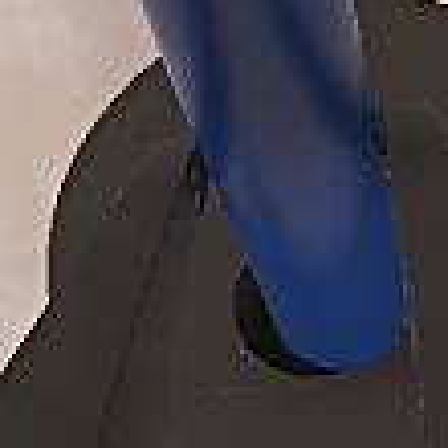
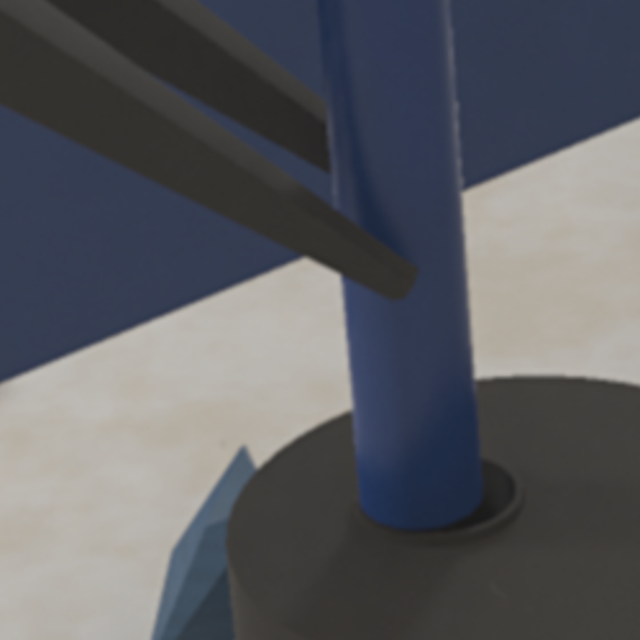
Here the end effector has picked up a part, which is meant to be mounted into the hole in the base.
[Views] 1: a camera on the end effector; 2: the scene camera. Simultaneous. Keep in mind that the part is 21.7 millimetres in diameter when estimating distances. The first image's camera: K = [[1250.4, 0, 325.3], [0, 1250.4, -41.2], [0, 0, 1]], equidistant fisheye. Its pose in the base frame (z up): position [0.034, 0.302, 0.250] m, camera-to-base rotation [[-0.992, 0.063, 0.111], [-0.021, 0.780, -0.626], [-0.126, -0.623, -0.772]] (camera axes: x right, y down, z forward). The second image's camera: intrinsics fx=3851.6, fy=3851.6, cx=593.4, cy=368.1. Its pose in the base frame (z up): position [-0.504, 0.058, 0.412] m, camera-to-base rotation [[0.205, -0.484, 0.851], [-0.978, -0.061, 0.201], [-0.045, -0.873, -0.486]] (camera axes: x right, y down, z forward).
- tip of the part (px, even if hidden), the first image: (341, 309)
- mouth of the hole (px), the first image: (315, 299)
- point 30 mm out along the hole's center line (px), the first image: (287, 216)
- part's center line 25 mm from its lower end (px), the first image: (321, 243)
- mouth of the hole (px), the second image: (439, 492)
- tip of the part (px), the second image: (422, 503)
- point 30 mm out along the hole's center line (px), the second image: (428, 344)
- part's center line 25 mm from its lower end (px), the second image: (412, 380)
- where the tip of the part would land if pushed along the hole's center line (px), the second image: (422, 504)
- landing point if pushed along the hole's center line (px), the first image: (341, 309)
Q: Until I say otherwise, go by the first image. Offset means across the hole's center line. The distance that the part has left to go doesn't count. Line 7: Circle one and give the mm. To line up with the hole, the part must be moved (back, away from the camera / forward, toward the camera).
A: Back, away from the camera, 3.3 mm
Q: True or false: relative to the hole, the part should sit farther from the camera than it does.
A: True
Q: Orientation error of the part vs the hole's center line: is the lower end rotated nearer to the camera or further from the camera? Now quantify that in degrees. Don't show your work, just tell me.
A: 0.0°
